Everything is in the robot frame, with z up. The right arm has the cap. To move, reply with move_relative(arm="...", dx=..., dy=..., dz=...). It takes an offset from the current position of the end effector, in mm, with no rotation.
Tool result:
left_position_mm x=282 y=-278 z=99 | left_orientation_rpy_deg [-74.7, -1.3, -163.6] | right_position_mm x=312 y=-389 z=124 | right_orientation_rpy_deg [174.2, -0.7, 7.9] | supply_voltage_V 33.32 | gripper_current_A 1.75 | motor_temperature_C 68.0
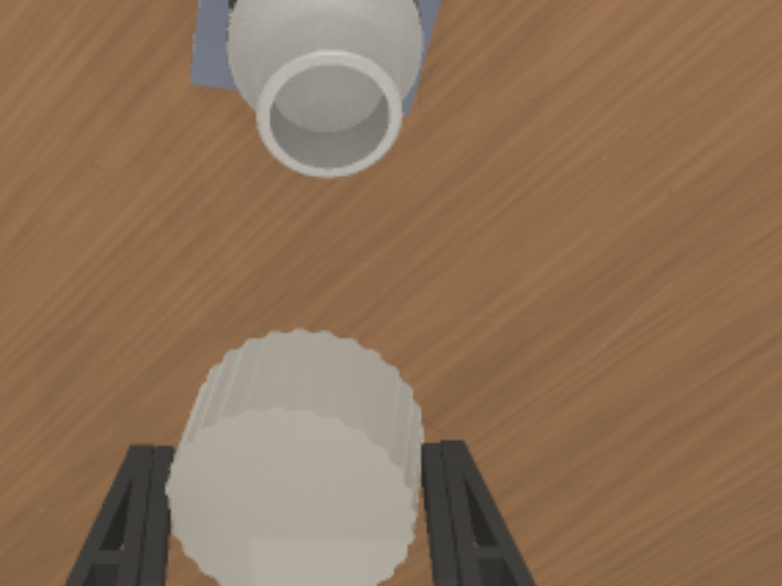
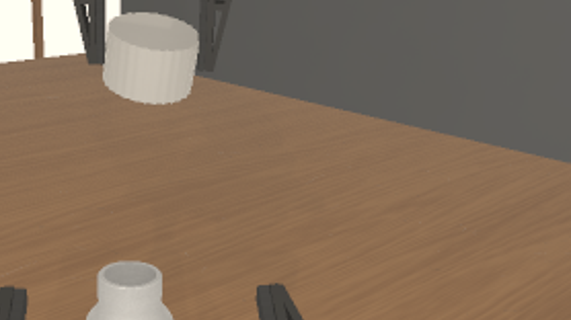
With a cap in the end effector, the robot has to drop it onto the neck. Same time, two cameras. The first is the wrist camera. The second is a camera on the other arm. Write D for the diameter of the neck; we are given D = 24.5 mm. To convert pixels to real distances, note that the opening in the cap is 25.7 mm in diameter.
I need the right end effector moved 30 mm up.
move_relative(arm="right", dx=0, dy=0, dz=30)
